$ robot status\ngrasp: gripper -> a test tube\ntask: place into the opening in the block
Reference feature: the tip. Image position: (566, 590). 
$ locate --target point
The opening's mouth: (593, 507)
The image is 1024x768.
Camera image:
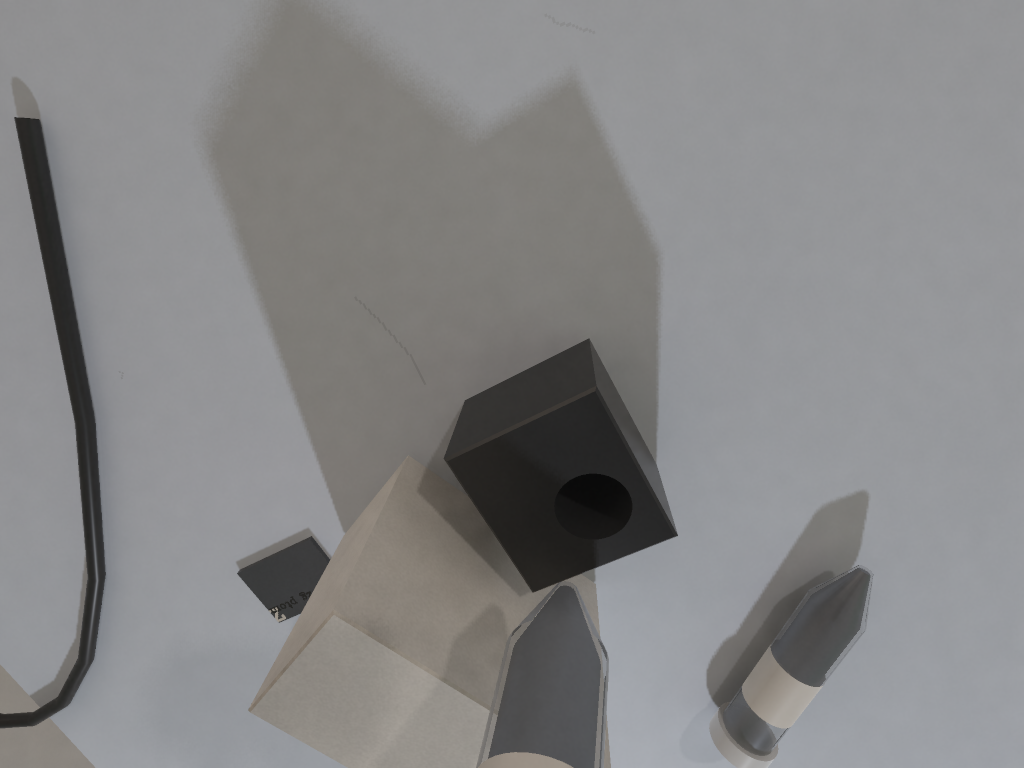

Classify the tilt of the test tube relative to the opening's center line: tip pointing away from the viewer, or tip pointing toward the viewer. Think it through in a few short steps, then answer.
If it were straight, the test tube would be seen about 41° from end-on
It's seen about 44° from end-on
Its rear end leans 44 - 41 = 3° away from the viewer, so its tip points toward the viewer
Answer: Toward

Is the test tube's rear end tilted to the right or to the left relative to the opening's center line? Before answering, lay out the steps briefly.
Tip at (566, 590)
30 mm back along its center line: (545, 734)
If it were straight, that would be at (568, 729)
The difference has a component of 24.1 px to the left
At about 6.75 px/mm, that's 24.1 / 6.75 = 3.6 mm
Its rear end leans asin(3.6 / 30) = 7° that way, so its tip points to the right
Answer: Left

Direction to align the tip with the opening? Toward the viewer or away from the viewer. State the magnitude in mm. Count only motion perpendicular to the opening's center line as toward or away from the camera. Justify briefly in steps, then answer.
Tip at (566, 590), opening at (593, 507)
Gap along the axis ≈ 31.2 mm
Pushed straight in, it lands at (565, 501)
Its miss has a component of 7.1 px toward the viewer
Scale that way ≈ 3.54 px/mm
Offset = 7.1 / 3.54 = 2.0 mm
Answer: 2.0 mm away

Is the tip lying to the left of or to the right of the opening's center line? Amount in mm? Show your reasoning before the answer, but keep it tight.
Tip at (566, 590), opening at (593, 507)
Gap along the axis ≈ 31.2 mm
Pushed straight in, it lands at (565, 501)
Its miss has a component of 27.6 px to the left
Scale that way ≈ 4.17 px/mm
Offset = 27.6 / 4.17 = 6.6 mm
Answer: 6.6 mm left

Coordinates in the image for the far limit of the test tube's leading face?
(567, 598)

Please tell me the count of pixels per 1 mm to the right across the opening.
4.2

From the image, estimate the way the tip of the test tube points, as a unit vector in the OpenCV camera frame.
[0.19, -0.43, 0.88]

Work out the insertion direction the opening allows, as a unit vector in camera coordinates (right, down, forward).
[0.08, -0.38, 0.92]
